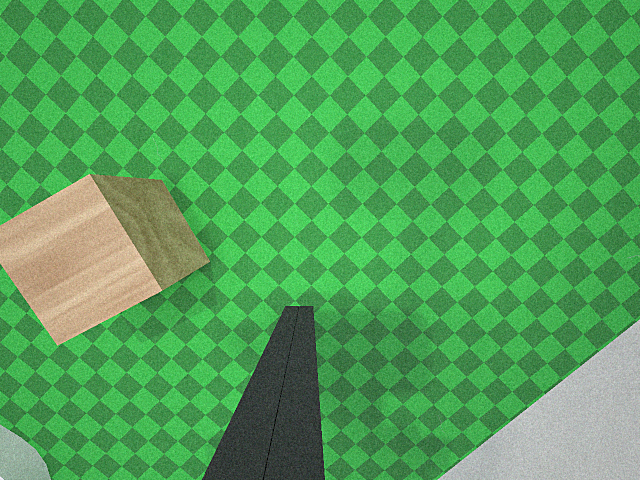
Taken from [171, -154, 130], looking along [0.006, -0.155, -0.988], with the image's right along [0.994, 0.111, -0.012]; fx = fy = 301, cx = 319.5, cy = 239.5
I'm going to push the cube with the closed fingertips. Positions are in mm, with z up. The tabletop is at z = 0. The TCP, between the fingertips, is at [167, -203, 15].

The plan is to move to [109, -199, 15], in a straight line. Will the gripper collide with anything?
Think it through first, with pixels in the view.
Path of the gripper's tip: [299, 313] to [156, 286]
Height above the table: 15 mm to 15 mm
After 46 mm, a finger hits the cube at [127, 307].
Answer: Yes

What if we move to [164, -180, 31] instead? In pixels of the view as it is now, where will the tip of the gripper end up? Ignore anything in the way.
[294, 265]

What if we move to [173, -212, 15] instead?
[312, 335]

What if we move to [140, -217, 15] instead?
[230, 338]

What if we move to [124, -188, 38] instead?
[163, 280]
